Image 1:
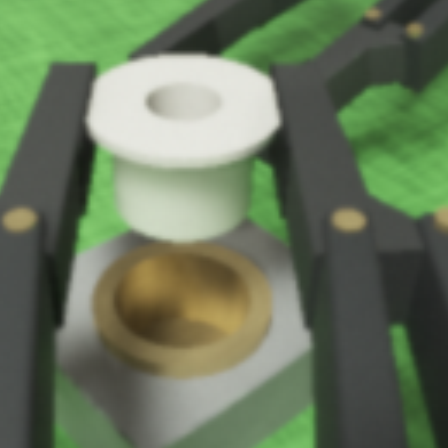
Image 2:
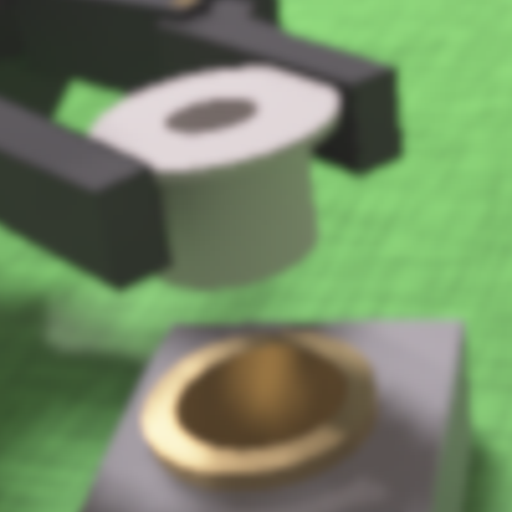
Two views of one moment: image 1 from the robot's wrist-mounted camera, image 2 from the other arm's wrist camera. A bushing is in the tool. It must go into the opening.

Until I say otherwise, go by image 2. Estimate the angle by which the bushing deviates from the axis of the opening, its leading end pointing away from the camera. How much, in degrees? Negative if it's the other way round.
0.0
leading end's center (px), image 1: (182, 196)
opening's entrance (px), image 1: (182, 298)
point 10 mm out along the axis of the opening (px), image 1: (182, 265)
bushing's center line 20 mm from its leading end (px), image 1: (183, 111)
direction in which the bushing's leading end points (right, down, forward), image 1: [-0.01, 0.89, 0.46]
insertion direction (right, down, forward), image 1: [-0.01, 0.89, 0.46]
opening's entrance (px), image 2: (259, 396)
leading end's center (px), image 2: (232, 245)
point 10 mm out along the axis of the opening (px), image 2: (250, 346)
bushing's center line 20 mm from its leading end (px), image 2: (213, 129)
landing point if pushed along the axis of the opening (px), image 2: (259, 396)
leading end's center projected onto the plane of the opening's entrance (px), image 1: (182, 298)
